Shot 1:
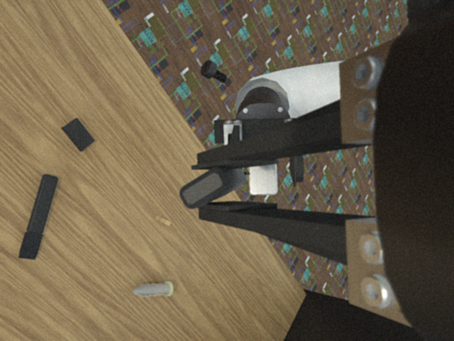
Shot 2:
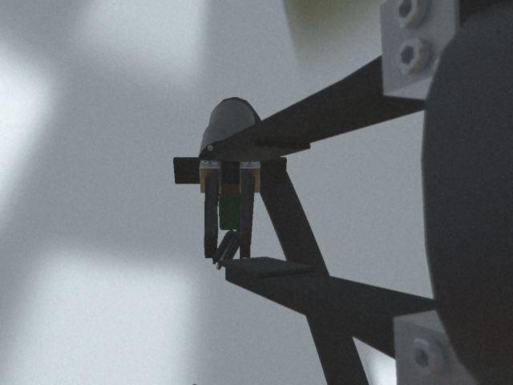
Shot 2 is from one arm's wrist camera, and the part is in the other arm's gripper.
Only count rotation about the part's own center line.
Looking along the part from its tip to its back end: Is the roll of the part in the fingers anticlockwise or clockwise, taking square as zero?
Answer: clockwise
